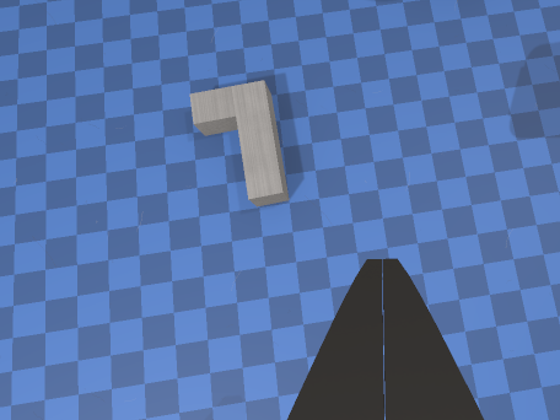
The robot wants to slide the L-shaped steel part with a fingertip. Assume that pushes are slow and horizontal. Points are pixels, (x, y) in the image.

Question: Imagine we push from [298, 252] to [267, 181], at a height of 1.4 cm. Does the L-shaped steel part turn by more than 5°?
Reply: No
